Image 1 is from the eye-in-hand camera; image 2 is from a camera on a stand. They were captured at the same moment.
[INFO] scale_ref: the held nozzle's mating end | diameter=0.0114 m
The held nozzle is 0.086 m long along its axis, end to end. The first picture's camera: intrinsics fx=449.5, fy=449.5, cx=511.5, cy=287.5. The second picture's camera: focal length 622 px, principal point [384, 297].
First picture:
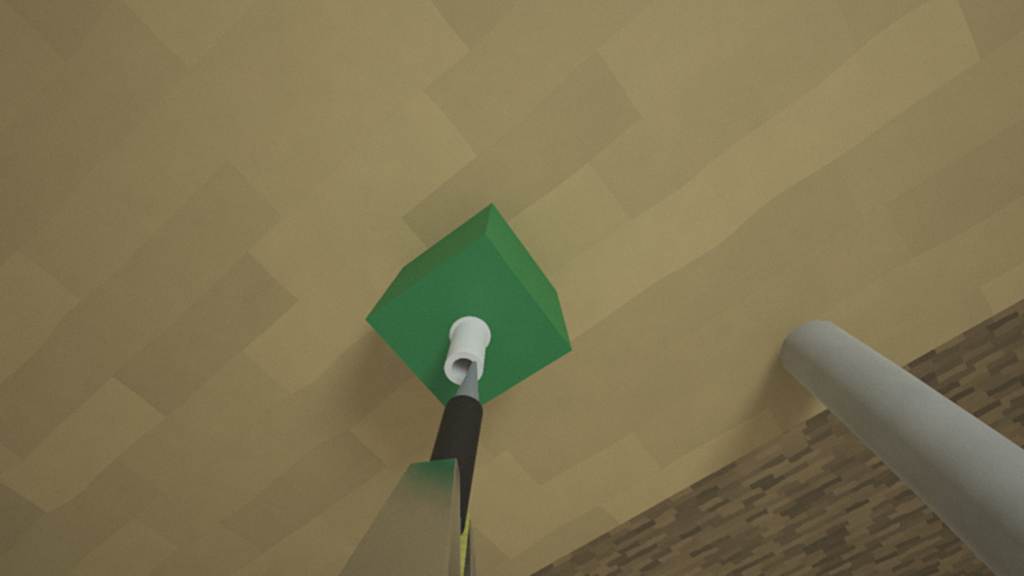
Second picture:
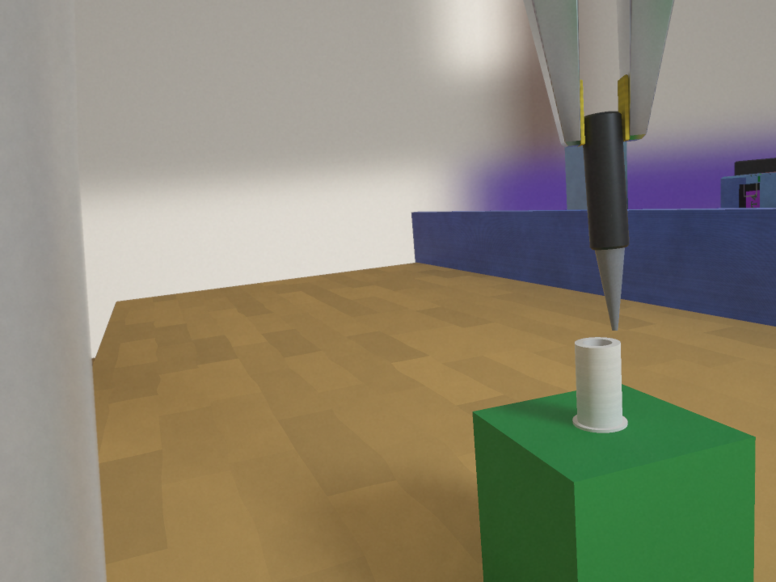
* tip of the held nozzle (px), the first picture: [474, 363]
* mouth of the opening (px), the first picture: [463, 368]
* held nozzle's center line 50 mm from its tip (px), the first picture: [457, 439]
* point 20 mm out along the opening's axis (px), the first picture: [459, 392]
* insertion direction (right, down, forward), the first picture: [0.00, -0.35, 0.94]
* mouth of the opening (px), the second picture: [597, 342]
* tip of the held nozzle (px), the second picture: [614, 330]
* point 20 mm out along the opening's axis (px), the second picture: [595, 295]
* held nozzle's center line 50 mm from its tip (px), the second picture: [606, 206]
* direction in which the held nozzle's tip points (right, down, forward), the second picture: [0.11, 0.99, 0.11]
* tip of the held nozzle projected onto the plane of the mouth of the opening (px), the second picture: [615, 345]
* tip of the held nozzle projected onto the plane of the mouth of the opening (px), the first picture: [475, 355]
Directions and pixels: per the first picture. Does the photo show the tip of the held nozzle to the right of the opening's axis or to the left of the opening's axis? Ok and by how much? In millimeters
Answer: right, 4.5 mm
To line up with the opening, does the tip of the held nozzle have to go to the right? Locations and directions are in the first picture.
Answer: no
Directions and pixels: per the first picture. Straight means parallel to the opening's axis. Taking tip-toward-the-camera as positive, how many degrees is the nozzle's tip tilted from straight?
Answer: 2.4 degrees
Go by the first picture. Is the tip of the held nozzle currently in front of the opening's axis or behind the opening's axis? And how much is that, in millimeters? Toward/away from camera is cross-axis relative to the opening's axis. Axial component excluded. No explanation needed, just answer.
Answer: in front, 7.8 mm
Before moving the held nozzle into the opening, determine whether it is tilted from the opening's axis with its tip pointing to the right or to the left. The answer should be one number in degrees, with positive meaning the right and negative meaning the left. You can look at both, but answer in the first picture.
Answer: 2.2
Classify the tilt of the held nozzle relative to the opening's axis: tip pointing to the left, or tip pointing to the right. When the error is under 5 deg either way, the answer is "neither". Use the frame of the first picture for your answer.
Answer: neither
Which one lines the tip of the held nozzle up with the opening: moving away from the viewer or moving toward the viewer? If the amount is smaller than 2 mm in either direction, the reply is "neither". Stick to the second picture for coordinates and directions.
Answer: away
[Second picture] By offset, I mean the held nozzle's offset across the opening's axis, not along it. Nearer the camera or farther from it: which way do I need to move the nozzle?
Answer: Farther from it.
